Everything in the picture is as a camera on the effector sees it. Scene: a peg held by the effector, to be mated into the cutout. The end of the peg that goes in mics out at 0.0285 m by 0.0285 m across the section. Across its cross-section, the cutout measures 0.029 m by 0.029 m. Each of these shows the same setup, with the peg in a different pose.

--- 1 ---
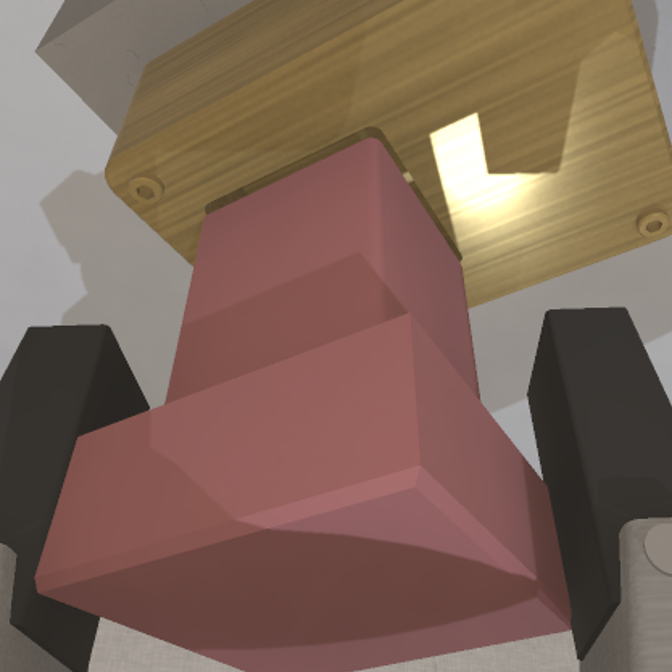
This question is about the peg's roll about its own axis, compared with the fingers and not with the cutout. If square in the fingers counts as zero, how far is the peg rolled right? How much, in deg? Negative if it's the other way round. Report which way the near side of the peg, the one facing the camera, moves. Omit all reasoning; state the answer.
-27

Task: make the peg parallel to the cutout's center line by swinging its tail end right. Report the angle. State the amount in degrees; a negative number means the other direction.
0

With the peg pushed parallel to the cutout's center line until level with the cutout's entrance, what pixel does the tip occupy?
(338, 235)

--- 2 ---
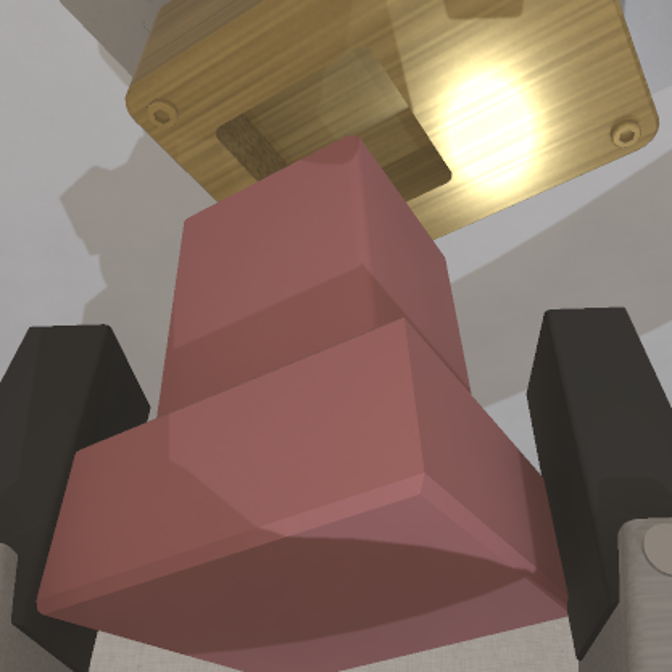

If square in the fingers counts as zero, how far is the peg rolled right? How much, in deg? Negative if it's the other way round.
-27

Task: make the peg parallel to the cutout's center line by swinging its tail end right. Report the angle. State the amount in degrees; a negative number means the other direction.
-3

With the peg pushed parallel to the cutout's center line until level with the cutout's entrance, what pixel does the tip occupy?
(325, 160)

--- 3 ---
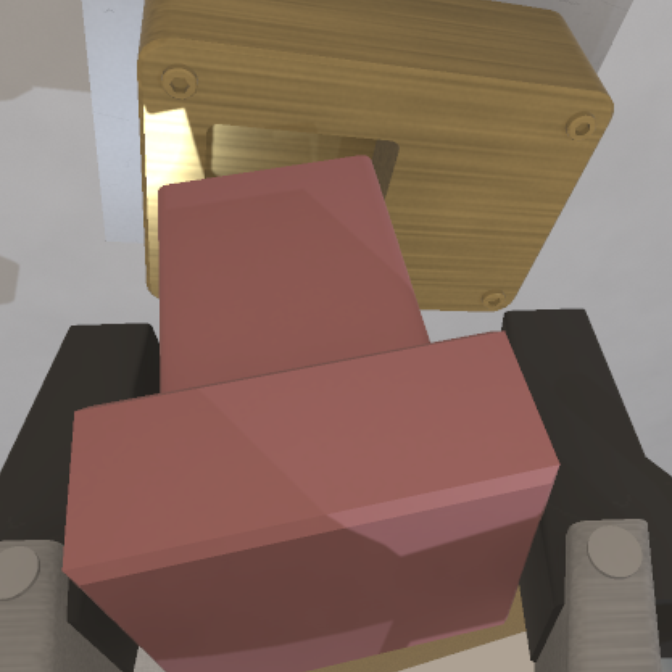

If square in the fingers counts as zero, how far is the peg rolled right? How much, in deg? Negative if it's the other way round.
0

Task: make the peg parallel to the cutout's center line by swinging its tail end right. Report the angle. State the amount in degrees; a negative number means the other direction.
-3

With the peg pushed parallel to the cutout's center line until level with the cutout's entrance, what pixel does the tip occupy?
(275, 188)

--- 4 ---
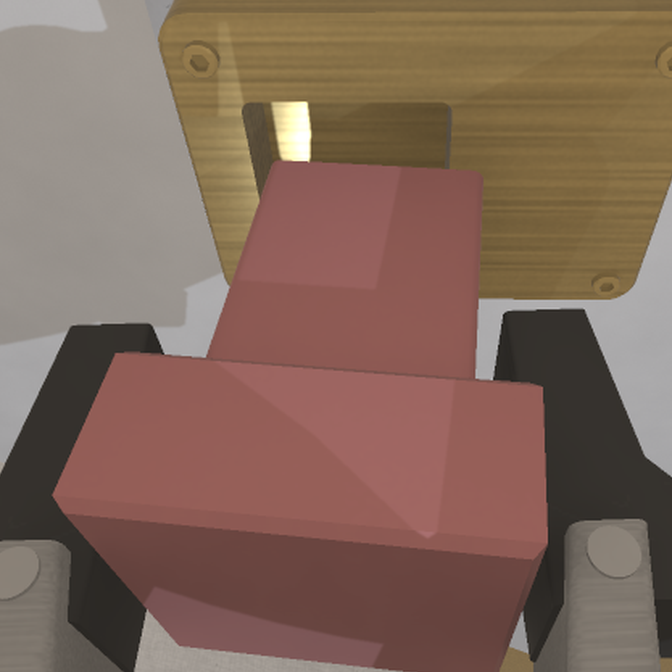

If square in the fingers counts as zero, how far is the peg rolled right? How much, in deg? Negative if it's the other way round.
0

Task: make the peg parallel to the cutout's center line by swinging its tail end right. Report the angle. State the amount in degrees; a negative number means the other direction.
+5

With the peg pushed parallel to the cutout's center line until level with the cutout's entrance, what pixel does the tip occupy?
(381, 206)

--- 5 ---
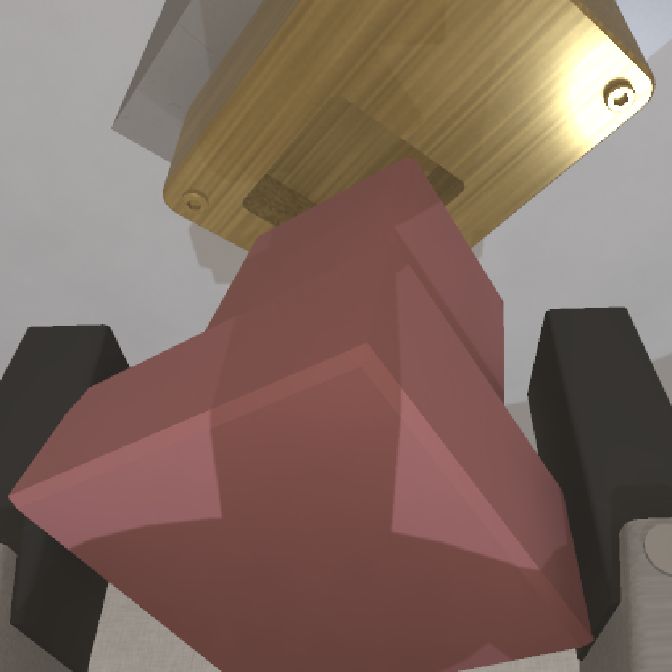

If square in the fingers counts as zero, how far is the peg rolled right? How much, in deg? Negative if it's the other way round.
-31

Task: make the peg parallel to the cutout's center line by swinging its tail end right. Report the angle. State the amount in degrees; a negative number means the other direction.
+9

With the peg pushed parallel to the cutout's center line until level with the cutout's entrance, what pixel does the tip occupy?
(378, 181)

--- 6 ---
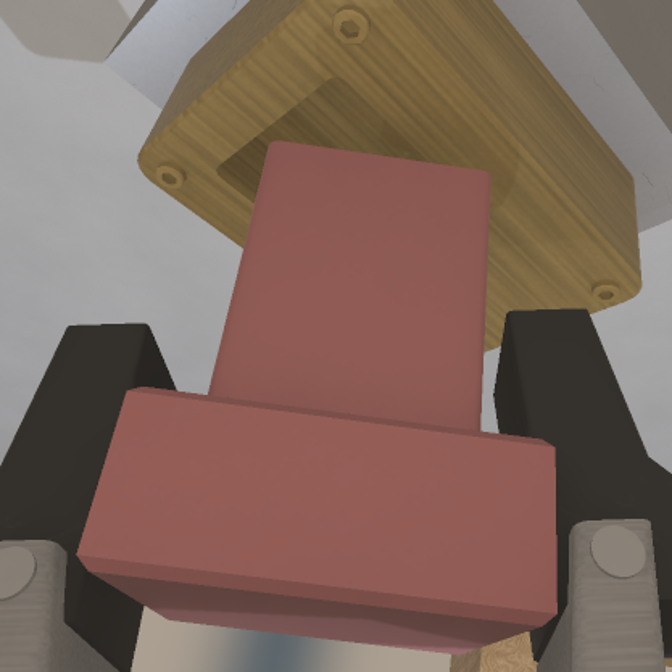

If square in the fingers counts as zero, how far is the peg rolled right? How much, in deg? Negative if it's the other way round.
+6

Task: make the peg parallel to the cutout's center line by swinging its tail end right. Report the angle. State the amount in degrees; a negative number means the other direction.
-4

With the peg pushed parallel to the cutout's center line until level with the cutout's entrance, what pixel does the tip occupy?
(382, 179)

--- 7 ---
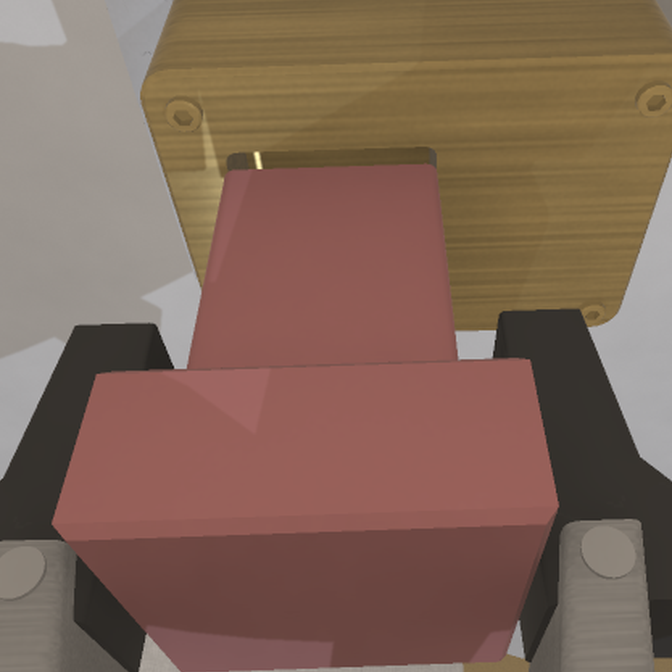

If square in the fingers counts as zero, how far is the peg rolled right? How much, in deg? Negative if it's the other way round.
0

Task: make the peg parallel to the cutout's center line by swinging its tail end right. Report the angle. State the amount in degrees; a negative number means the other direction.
0

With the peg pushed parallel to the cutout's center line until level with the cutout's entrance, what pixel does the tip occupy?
(338, 229)

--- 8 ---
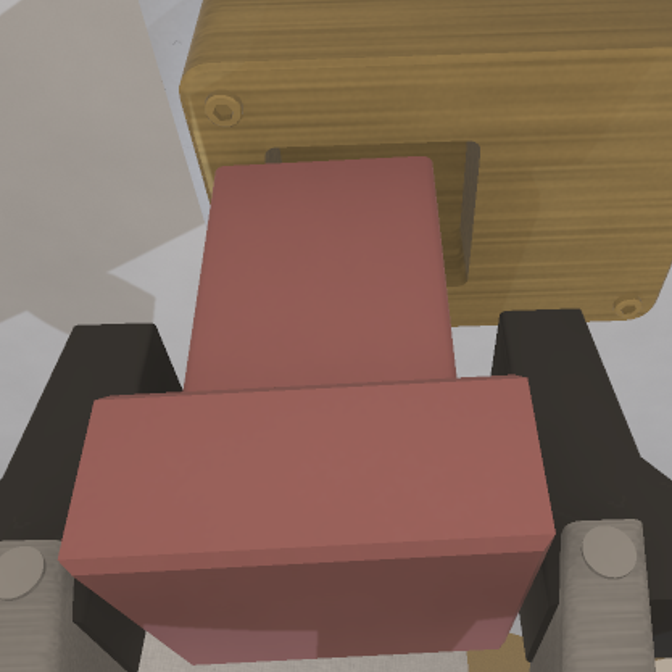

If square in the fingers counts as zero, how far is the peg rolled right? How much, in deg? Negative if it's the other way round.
-1

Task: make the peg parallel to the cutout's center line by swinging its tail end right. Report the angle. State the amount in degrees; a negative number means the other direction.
-1

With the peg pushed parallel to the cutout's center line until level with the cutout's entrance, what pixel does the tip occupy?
(333, 225)
